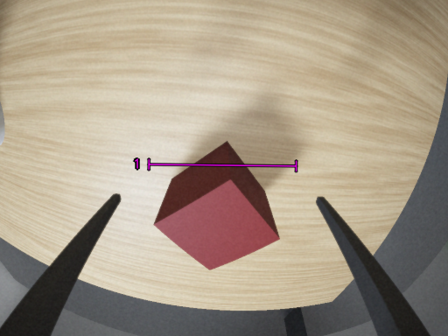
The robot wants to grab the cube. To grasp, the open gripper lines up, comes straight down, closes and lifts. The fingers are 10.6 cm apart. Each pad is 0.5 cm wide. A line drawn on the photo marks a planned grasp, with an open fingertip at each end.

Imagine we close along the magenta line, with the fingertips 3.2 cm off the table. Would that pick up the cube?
No
